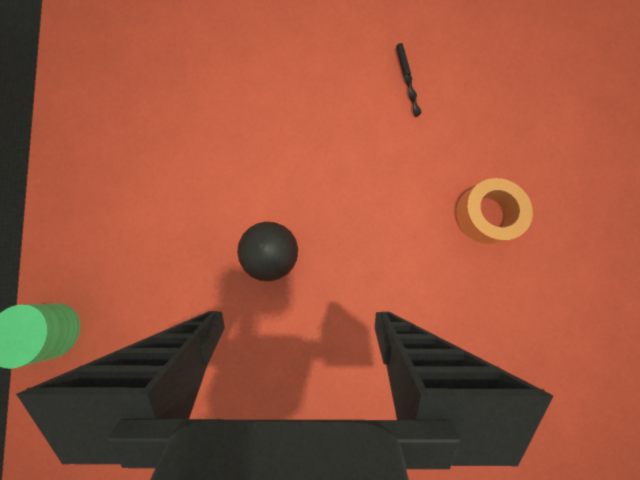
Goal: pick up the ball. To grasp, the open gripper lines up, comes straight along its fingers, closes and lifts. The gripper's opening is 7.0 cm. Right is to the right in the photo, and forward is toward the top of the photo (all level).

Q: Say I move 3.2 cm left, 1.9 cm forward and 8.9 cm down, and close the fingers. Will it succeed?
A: No.
